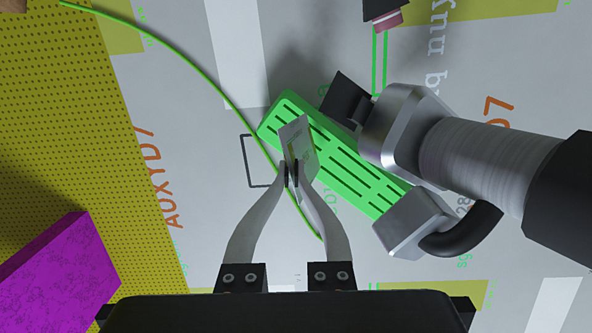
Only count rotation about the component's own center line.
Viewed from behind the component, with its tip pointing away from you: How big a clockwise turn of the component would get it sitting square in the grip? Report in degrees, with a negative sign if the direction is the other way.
14.1

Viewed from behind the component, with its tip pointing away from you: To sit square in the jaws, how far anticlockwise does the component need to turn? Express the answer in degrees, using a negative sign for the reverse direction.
-14.1

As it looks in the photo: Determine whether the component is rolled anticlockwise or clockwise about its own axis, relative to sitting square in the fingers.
anticlockwise
